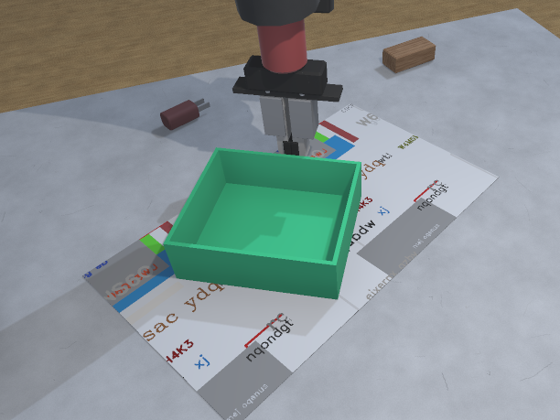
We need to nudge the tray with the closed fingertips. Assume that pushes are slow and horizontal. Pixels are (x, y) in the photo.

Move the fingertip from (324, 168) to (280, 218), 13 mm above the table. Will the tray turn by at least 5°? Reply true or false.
false
